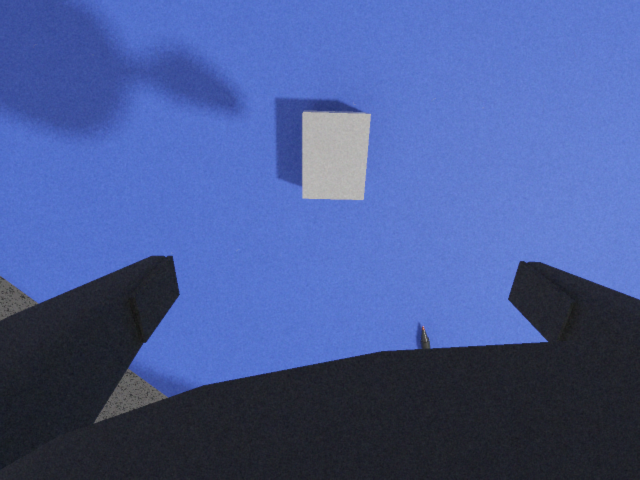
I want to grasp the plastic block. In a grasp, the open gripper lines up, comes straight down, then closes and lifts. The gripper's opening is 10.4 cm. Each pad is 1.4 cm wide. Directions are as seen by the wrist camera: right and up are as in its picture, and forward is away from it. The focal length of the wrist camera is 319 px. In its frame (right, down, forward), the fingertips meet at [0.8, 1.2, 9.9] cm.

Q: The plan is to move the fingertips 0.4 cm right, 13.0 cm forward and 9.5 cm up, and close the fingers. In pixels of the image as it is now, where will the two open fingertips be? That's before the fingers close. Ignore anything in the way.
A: [263, 122] and [408, 125]

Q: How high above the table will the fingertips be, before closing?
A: 1.8 cm

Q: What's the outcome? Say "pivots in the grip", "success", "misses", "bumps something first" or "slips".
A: success

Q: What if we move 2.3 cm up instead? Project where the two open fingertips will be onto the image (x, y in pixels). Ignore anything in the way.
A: [177, 198] and [512, 205]
